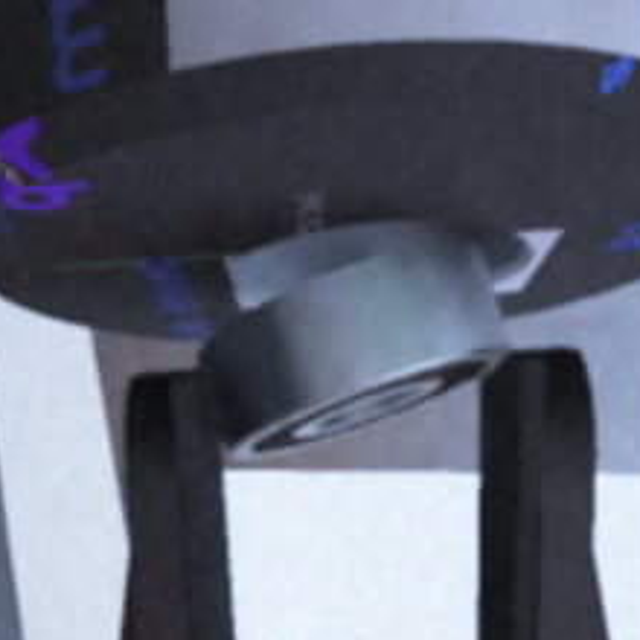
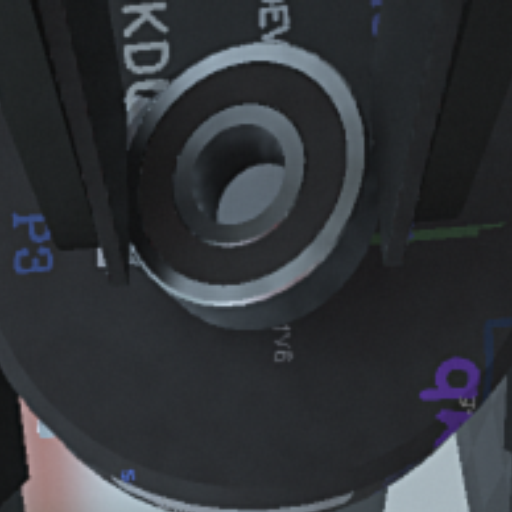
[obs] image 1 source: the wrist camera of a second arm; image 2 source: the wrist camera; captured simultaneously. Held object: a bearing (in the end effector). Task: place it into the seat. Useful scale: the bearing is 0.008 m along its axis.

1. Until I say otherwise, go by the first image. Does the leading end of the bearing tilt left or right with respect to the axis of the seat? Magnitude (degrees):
16° left
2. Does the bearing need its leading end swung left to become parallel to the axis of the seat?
No
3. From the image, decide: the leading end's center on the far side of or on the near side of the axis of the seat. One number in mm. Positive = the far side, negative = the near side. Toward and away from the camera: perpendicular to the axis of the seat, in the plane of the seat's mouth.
-5.8
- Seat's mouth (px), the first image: (378, 271)
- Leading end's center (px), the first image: (336, 312)
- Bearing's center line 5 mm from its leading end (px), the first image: (354, 370)
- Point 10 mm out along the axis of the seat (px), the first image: (381, 387)
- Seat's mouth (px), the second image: (222, 180)
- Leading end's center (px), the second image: (260, 210)
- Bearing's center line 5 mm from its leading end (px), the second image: (247, 189)
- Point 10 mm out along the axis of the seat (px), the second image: (219, 131)
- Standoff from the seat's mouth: 4.5 mm
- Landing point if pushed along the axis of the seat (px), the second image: (260, 229)
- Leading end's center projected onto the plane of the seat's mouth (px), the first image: (334, 255)
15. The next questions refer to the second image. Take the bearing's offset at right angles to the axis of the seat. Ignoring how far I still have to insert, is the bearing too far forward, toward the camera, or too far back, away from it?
It's too far forward.
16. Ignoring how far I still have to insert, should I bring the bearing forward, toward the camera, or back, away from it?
I should bring it back.
